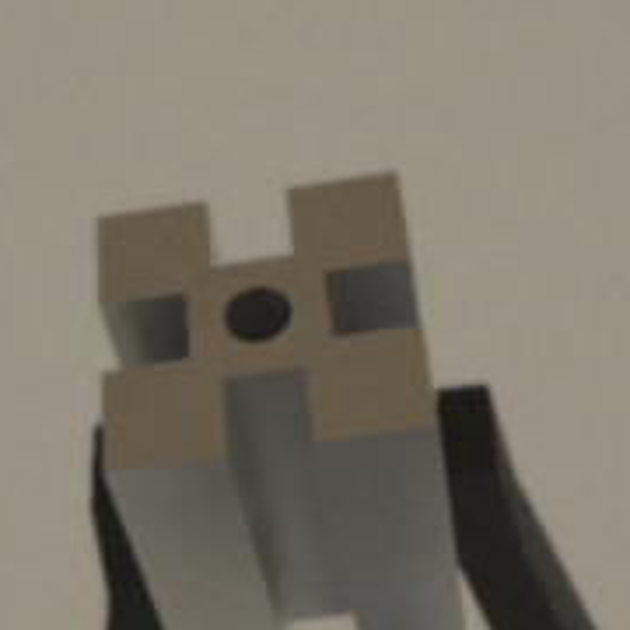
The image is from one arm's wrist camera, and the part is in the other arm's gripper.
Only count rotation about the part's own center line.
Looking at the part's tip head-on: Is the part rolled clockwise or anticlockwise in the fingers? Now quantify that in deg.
Anticlockwise, 3 deg

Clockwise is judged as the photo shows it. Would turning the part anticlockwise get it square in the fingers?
No

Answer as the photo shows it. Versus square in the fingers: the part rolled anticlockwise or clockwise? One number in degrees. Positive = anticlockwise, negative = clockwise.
3

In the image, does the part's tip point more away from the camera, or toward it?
Toward
